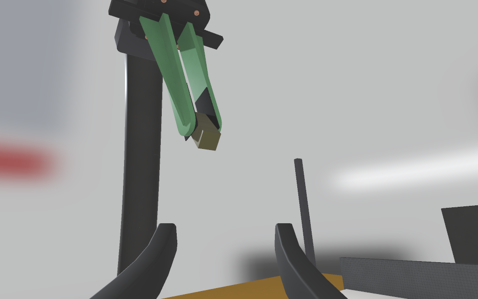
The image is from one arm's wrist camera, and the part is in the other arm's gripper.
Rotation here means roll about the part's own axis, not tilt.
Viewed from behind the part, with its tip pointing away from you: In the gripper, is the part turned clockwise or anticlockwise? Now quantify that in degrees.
0°

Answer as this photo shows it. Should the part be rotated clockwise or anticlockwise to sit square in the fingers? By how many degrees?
0°
